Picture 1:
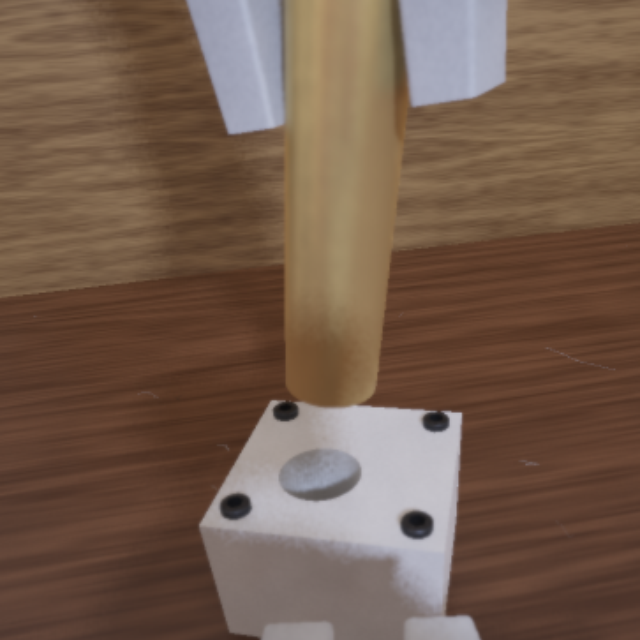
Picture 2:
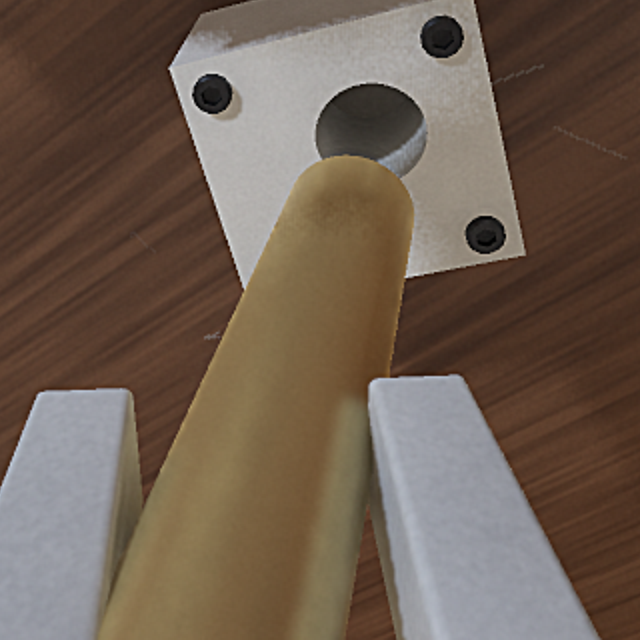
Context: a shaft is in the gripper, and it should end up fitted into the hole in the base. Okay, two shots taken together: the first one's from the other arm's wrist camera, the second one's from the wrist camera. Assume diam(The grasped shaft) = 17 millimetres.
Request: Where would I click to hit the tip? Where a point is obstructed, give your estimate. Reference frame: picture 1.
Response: (330, 381)
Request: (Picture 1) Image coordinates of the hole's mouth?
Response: (320, 473)
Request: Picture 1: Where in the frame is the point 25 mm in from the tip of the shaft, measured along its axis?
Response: (338, 252)
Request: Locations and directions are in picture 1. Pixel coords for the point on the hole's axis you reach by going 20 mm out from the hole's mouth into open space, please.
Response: (310, 390)
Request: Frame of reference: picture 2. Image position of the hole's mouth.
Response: (370, 135)
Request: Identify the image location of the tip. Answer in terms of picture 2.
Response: (350, 213)
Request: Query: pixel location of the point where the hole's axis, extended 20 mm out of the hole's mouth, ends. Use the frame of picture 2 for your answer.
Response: (374, 192)
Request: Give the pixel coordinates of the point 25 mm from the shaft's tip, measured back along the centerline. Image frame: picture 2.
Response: (317, 317)
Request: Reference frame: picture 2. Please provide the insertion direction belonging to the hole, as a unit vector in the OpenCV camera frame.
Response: [0.12, -0.39, 0.91]
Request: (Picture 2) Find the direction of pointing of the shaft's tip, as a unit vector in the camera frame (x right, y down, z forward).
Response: [0.26, -0.39, 0.89]
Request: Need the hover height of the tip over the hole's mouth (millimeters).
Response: 21
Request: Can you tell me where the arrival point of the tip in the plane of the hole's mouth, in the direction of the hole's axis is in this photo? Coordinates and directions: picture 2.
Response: (349, 150)
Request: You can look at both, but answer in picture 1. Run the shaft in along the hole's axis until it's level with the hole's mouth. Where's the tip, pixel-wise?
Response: (339, 470)
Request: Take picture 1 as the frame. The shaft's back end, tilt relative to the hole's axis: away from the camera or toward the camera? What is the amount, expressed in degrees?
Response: 4 deg toward
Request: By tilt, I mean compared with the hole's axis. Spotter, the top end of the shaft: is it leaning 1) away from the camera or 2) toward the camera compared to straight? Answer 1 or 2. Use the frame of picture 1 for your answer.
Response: 2
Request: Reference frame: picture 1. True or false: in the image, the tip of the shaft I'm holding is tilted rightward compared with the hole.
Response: False
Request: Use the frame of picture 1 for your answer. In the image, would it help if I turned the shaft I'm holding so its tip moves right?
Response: Yes
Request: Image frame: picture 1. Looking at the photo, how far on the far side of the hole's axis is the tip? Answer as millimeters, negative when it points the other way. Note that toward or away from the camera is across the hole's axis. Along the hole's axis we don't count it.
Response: 0
